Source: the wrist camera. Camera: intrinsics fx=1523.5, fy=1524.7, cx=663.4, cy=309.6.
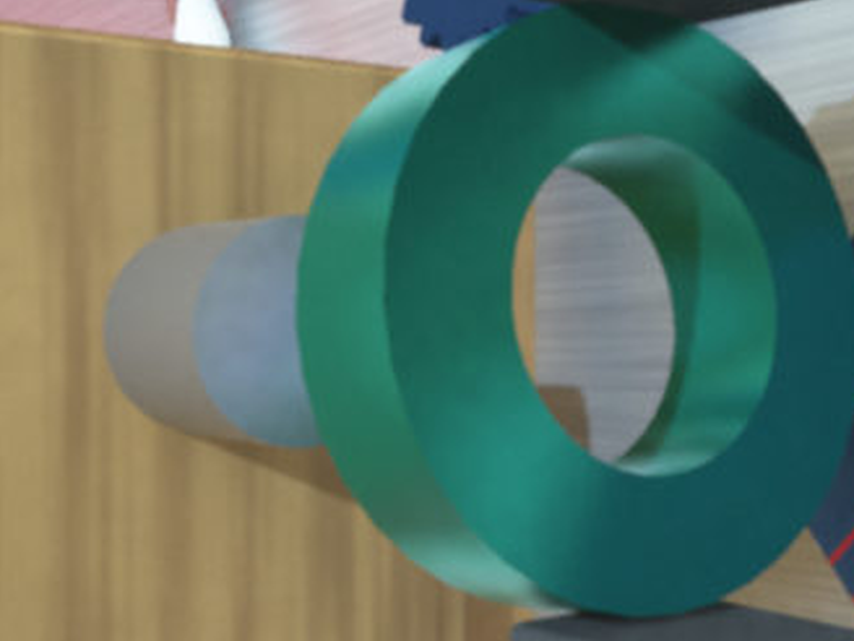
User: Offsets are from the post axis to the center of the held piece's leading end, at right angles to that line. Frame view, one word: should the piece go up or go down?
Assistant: down

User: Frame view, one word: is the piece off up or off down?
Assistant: up

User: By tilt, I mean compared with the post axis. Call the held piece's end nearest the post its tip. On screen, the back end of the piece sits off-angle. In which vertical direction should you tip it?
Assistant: Down

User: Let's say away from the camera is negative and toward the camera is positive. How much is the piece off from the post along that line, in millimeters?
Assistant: -10.4 mm

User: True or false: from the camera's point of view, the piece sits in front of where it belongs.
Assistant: False

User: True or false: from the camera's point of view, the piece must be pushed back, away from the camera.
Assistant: False
